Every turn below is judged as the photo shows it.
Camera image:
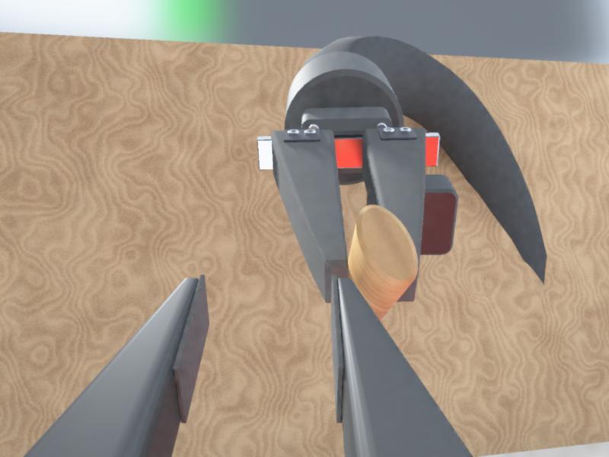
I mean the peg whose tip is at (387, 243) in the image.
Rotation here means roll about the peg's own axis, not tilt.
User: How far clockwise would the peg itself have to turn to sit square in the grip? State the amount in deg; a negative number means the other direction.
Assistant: 25
